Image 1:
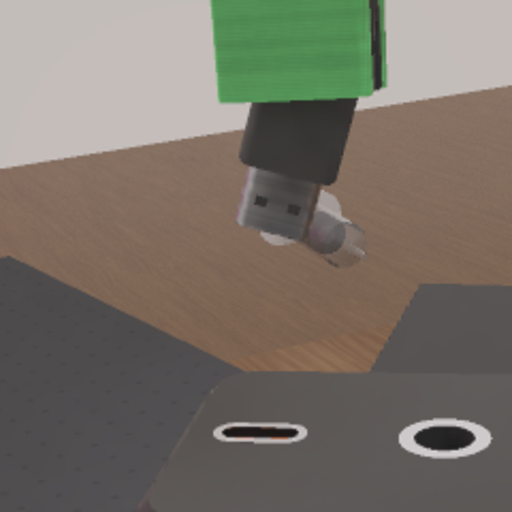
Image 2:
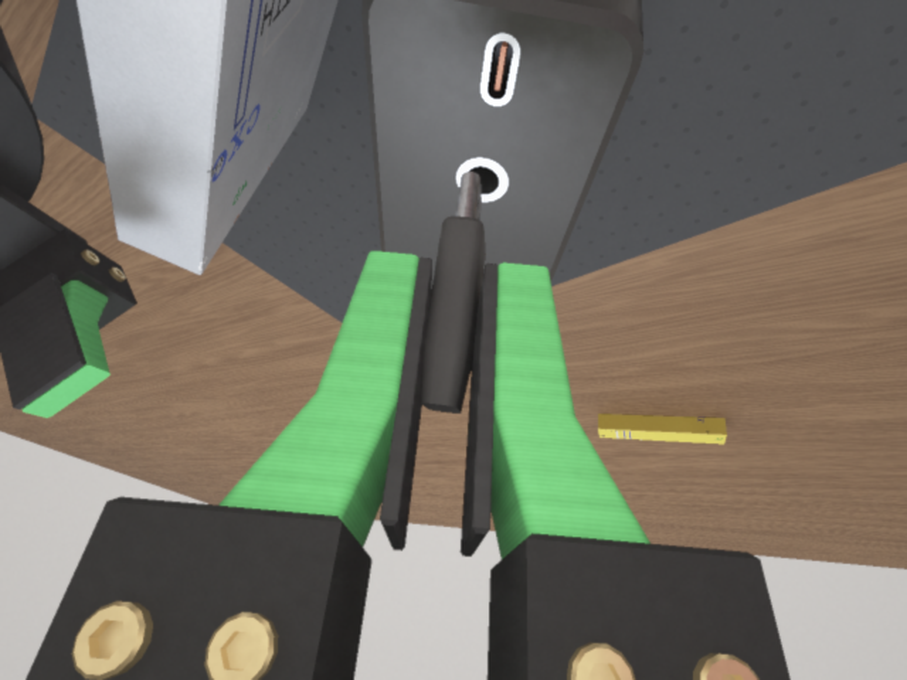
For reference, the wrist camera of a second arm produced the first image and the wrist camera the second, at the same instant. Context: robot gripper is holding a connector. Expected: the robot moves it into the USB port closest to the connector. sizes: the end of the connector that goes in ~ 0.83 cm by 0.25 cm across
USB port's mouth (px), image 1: [260, 433]
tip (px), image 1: [270, 231]
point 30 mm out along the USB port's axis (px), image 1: [239, 179]
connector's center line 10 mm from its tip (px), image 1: [293, 144]
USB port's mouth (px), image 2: [499, 71]
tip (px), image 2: [472, 189]
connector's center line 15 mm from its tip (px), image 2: [457, 294]
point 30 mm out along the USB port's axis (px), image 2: [464, 202]
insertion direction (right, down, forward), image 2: [0.20, -0.83, 0.52]
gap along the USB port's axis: 0.0239 m
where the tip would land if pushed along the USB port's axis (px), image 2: [498, 90]
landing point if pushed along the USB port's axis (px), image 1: [285, 432]

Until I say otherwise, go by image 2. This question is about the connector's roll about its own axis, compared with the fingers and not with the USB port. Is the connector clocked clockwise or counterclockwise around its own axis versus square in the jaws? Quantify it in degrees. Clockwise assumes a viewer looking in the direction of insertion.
counterclockwise, 7 degrees

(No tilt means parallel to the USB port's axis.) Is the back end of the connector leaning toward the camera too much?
No

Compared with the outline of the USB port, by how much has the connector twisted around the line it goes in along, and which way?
Anticlockwise, 7°.

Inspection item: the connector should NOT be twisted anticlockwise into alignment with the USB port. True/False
True

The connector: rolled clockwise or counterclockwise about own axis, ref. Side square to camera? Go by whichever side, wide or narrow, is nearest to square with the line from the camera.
counterclockwise

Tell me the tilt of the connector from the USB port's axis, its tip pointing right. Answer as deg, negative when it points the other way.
-6

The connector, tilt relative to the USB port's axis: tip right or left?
left

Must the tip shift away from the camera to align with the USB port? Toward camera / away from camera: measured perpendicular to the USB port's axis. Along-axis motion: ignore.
no
